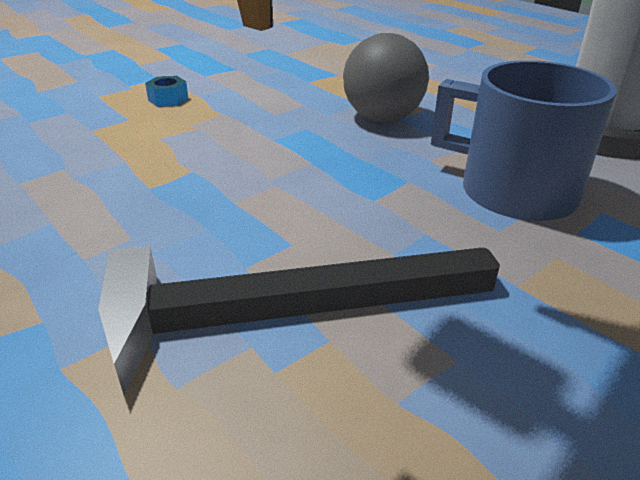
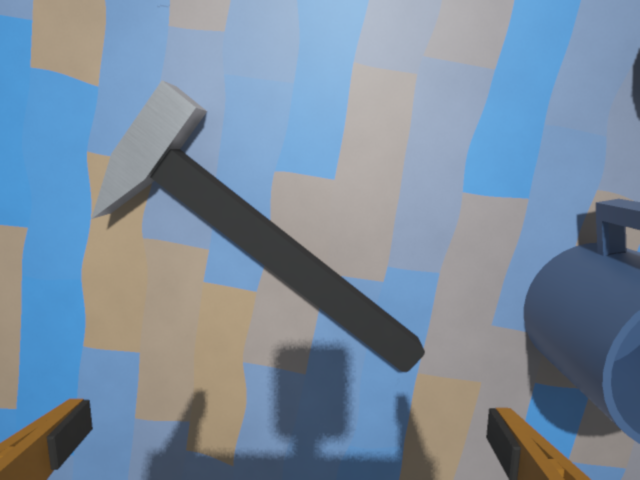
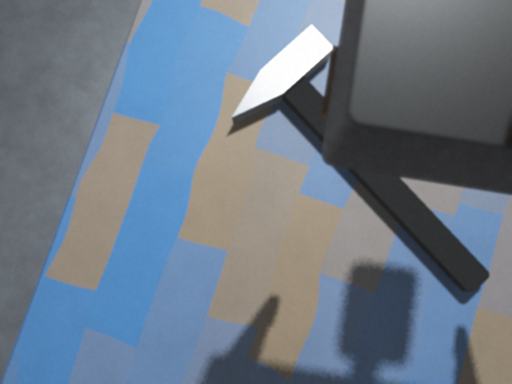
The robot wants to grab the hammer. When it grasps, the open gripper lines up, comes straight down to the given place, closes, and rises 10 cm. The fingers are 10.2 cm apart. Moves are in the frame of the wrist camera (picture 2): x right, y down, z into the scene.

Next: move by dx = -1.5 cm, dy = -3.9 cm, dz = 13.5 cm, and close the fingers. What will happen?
It swings in the fingers, since they grip too far from its center of mass.

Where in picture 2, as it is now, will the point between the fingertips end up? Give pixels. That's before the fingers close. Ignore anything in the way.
(278, 251)

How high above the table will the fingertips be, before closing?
1.0 cm
